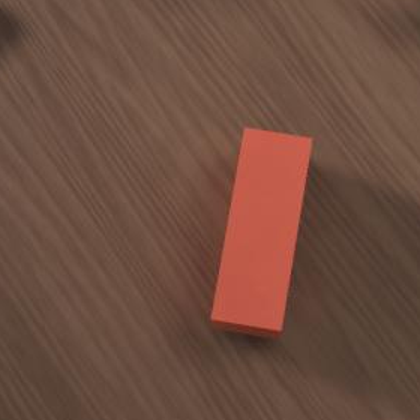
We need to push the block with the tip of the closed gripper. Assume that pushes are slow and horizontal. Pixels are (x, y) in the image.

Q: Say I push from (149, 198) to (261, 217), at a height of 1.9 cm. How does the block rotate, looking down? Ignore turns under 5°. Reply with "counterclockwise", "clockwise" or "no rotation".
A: clockwise
